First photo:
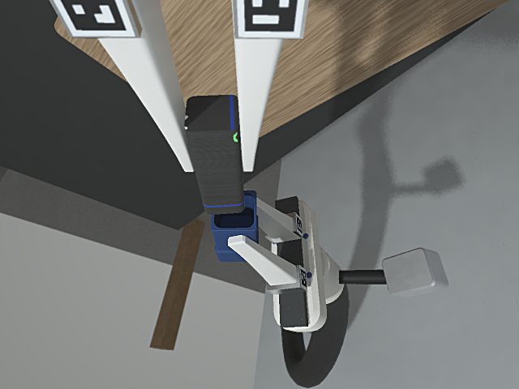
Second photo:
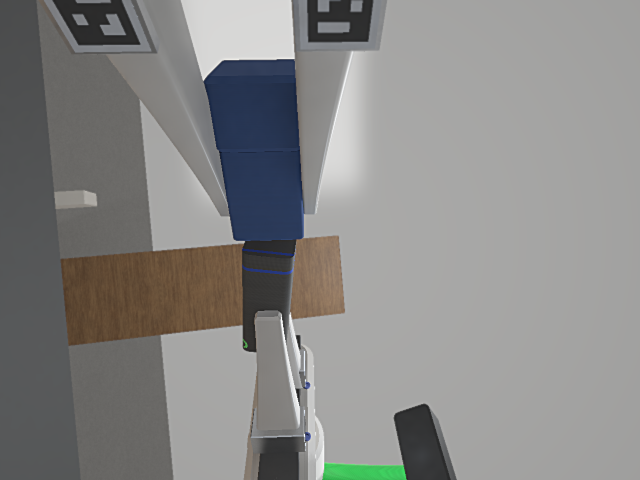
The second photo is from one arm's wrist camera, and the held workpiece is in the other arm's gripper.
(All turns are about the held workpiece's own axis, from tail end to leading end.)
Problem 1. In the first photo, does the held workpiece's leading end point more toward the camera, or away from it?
away

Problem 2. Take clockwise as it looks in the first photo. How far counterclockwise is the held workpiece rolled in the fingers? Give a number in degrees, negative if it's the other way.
3

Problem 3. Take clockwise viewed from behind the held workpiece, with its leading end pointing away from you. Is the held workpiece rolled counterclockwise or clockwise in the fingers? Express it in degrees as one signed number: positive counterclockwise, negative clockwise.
3
